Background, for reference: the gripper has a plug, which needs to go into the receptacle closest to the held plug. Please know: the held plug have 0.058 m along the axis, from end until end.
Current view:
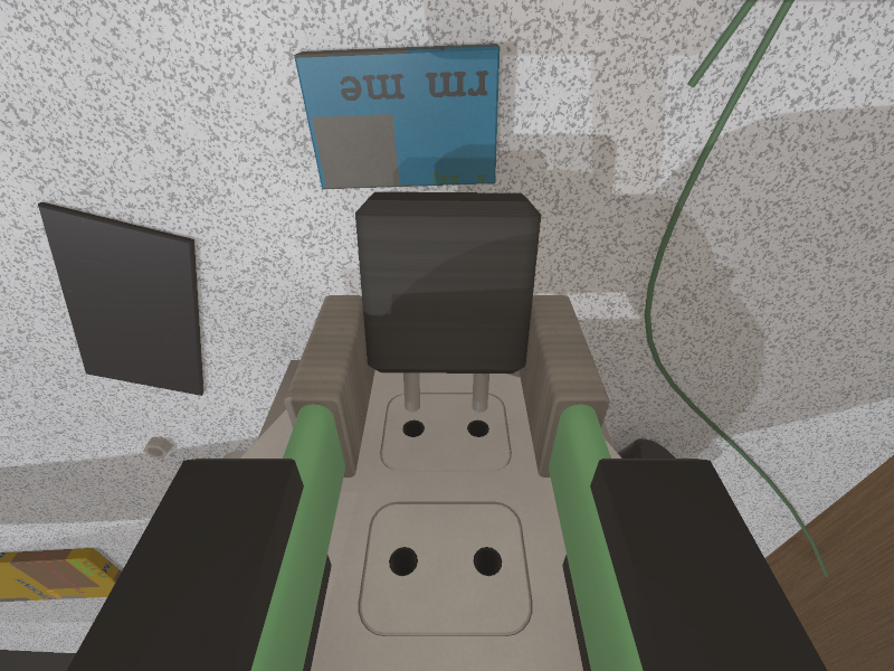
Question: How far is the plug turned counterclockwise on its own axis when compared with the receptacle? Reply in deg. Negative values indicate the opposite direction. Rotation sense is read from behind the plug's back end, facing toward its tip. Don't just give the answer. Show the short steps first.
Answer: Across its tip, its midline runs from x=405, y=408 to x=487, y=408
Matched to the receptacle, that would run from x=405, y=408 to x=487, y=408
So it's rolled about 0°
Answer: 0
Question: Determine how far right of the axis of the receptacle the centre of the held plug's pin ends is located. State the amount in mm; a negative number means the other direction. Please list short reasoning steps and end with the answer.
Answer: Tip at x=446, y=408, receptacle at x=445, y=428
Gap along the axis ≈ 8.3 mm
Pushed straight in, it lands at x=446, y=428
Its miss has a component of 0.3 px right
Scale that way ≈ 3.4 px/mm
Offset = 0.3 / 3.4 = 0.1 mm
Answer: 0.1
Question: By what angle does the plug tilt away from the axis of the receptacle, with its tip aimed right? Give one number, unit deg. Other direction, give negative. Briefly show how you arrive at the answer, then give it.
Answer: Tip at x=446, y=408
50 mm back along its center line: x=447, y=231
If it were straight, that would be at x=445, y=247
The difference has a component of 2.2 px right
At about 4.5 px/mm, that's 2.2 / 4.5 = 0.5 mm
Its back end leans asin(0.5 / 50) = 1° that way, so its tip points left
Answer: -1
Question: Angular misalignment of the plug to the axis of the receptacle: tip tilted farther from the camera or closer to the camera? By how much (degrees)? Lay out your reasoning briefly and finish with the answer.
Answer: Tip at x=446, y=408
50 mm back along its center line: x=447, y=231
If it were straight, that would be at x=445, y=247
The difference has a component of 19.5 px farther from the camera
At about 1.99 px/mm, that's 19.5 / 1.99 = 9.8 mm
Its back end leans asin(9.8 / 50) = 11° that way, so its tip points closer to the camera
Answer: 11 degrees closer
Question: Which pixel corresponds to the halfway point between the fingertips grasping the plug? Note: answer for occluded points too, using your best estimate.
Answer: x=447, y=334
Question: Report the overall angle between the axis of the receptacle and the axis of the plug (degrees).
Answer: 11
